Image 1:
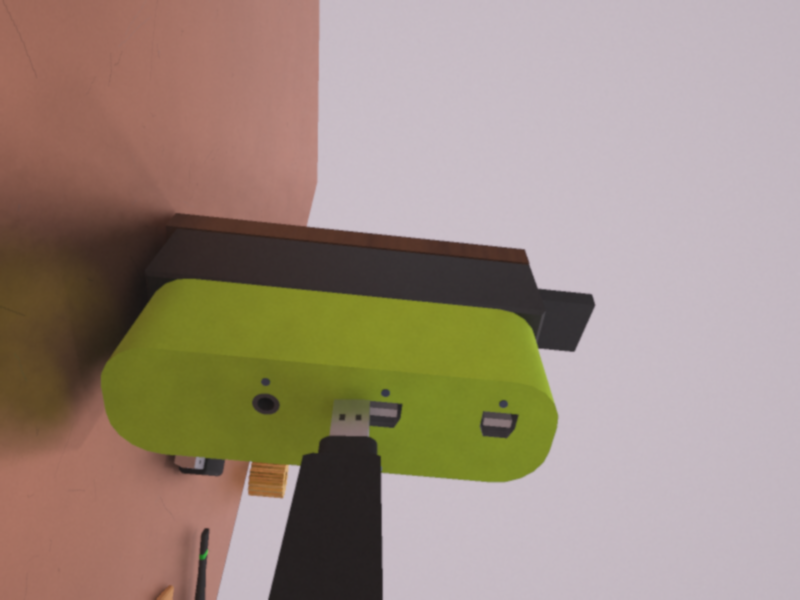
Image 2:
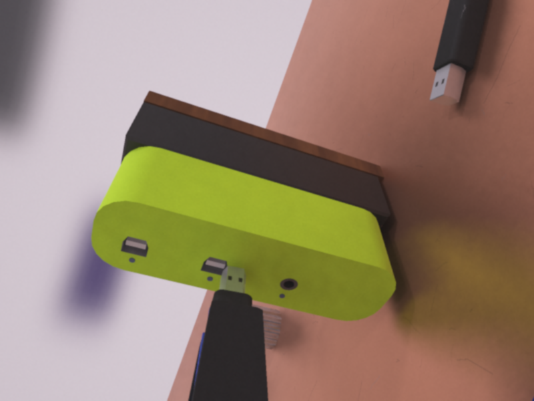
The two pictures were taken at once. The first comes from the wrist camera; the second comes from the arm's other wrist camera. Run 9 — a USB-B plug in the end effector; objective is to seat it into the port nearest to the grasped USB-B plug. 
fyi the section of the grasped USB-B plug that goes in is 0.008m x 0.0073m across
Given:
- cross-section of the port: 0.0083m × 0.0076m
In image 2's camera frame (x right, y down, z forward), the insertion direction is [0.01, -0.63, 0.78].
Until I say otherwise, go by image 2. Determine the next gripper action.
Tilt the USB-B plug's rear end 4° to the far side, pivoting on its leading end. Turn it 5° clockwise, as seen from its rear end. Shift the USB-B plug 0.0066 m left and 0.0024 m to the near side. Then slide it straight in.
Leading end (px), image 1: (352,410)
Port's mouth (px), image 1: (382,414)
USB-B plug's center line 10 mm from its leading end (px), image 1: (349,444)
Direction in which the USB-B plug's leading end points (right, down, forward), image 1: [0.00, -0.57, 0.82]
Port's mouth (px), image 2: (215,266)
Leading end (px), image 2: (234,274)
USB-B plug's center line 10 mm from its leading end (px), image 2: (231,296)
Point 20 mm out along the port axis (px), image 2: (208,316)
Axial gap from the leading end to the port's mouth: 0.0006 m
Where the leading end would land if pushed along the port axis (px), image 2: (234,272)
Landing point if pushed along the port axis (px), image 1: (352,408)
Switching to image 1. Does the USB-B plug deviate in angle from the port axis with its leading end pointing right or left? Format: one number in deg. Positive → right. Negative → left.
-1
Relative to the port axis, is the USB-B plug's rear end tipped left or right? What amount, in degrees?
1° right
